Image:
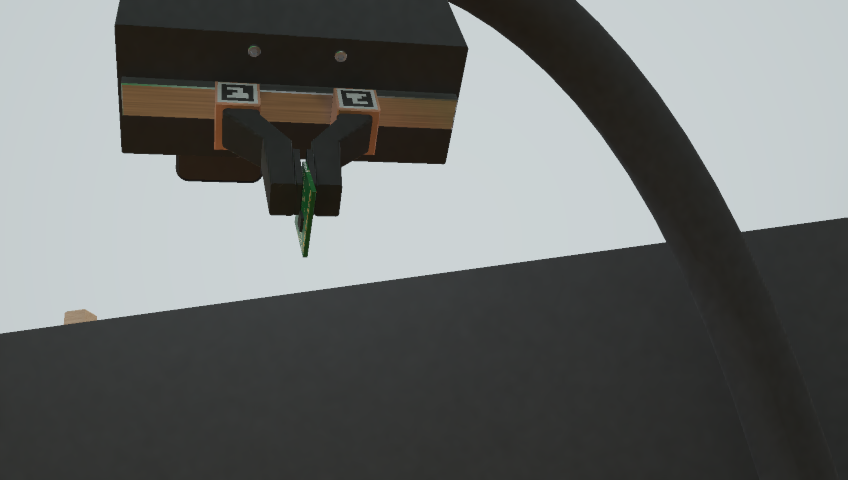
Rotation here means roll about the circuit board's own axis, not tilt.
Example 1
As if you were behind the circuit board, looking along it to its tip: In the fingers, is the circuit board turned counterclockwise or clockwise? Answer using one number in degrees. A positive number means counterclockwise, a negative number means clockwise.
4.4

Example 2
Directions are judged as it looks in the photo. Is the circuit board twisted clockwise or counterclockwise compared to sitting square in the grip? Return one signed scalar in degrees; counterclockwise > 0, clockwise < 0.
-4.4

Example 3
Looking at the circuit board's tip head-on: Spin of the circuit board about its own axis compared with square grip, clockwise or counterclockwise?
clockwise

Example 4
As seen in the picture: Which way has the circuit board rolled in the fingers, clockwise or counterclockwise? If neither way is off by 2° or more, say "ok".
clockwise
